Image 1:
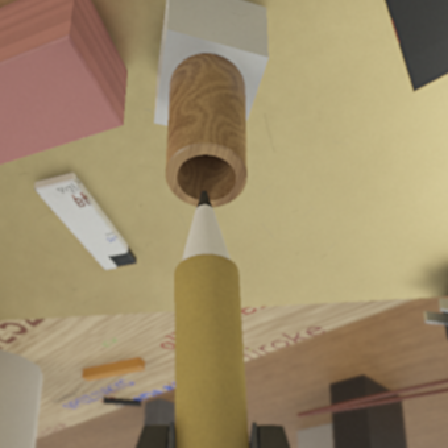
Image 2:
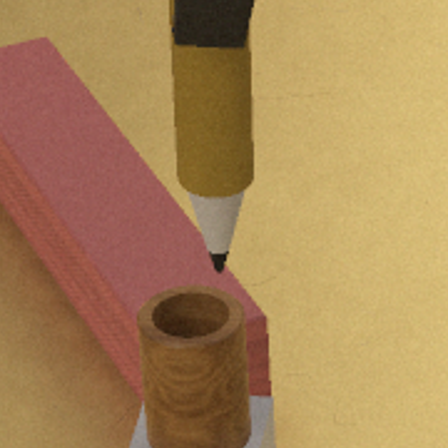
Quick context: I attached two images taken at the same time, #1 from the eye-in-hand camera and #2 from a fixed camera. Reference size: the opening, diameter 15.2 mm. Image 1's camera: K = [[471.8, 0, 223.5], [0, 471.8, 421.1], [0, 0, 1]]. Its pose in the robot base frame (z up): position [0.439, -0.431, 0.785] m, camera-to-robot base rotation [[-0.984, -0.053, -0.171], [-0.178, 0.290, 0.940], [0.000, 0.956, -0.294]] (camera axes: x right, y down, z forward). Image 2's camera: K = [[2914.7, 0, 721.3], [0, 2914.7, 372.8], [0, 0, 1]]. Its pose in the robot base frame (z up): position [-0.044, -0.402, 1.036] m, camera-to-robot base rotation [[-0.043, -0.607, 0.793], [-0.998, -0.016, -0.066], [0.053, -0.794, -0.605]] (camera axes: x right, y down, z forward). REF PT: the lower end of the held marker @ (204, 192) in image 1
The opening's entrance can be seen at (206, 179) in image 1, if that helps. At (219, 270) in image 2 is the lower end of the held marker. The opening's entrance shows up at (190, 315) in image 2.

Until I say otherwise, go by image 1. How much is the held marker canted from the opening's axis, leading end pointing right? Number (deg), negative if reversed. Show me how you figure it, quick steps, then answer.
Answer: Leading end at (204, 192)
50 mm back along its center line: (210, 387)
If it were straight, that would be at (201, 388)
The difference has a component of 9.4 px right
At about 4.86 px/mm, that's 9.4 / 4.86 = 1.9 mm
Its tail end leans asin(1.9 / 50) = 2° that way, so its leading end points left
Answer: -2
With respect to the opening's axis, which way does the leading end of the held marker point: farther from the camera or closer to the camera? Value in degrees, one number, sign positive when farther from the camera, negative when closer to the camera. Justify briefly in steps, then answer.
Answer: Leading end at (204, 192)
50 mm back along its center line: (210, 387)
If it were straight, that would be at (201, 388)
The difference has a component of 1.7 px closer to the camera
At about 1.76 px/mm, that's 1.7 / 1.76 = 1.0 mm
Its tail end leans asin(1.0 / 50) = 1° that way, so its leading end points farther from the camera
Answer: 1
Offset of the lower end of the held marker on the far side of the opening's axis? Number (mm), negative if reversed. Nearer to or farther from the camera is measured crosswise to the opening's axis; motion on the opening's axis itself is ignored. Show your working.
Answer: Image 1: leading end at (204, 192), opening at (206, 179)
Image 2: leading end at (219, 270), opening at (190, 315)
Let g be the gap along the axis, d the offset away from image 1's camera, and s the offset to the right in image 1
s ≈ -0.5 mm
In image 1 it looks 2.8 mm out along the axis: 0.72 g + 0.7 d = 2.8
In image 2 it looks 6.1 mm across the axis (right is positive): -1.0 d - 0.01 s = 6.1
Solving: g = 9.8 mm, d = -6.1 mm
Answer: -6.1
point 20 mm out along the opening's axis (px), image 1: (205, 245)
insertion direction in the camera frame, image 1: [0.00, -0.96, 0.29]
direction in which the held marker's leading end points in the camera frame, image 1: [-0.04, -0.95, 0.31]
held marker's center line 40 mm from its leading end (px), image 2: (212, 101)
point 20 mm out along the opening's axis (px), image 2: (185, 231)
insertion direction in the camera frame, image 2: [-0.05, 0.79, 0.61]
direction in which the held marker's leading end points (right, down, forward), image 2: [-0.08, 0.77, 0.63]
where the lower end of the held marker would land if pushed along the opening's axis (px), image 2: (222, 311)
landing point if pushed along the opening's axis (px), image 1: (204, 159)
